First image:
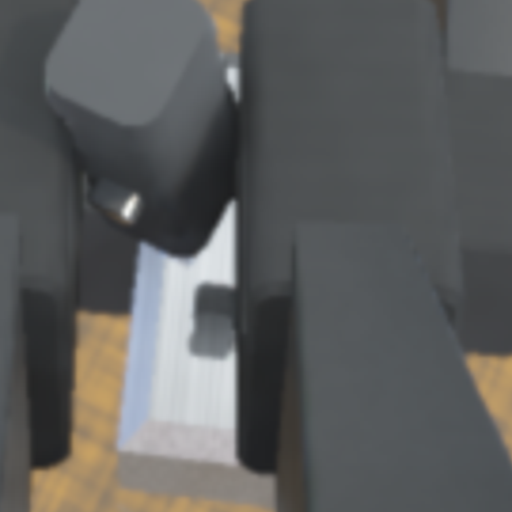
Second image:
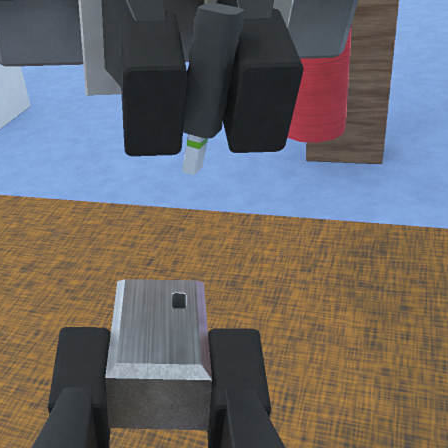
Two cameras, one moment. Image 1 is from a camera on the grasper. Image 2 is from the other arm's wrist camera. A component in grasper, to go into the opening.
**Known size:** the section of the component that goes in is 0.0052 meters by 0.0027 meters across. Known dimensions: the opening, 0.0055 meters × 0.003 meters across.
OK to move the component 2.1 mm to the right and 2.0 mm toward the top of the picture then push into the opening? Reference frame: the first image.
Not yet. Swing the component's tail end 7° to the right, pivoting on its leading end. Twist it 22° anticlockwise, as seen from its tail end. Then make that move, and guide it straight in.
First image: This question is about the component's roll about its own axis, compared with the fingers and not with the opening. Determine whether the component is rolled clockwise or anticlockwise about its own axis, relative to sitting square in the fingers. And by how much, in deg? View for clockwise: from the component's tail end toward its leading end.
clockwise, 27°
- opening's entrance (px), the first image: [212, 320]
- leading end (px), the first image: [191, 223]
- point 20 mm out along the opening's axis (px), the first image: [220, 239]
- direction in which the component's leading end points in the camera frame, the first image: [0.15, 0.51, 0.85]
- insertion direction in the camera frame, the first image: [0.02, 0.51, 0.86]
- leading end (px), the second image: [192, 169]
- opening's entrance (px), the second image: [179, 300]
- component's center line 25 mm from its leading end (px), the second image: [216, 34]
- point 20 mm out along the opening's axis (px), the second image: [181, 220]
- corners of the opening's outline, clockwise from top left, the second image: [172, 292], [185, 293], [186, 308], [172, 308]
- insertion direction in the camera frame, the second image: [0.01, 0.84, 0.55]
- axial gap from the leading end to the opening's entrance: 30.1 mm
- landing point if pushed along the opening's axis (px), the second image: [187, 294]
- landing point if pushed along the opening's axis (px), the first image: [183, 348]
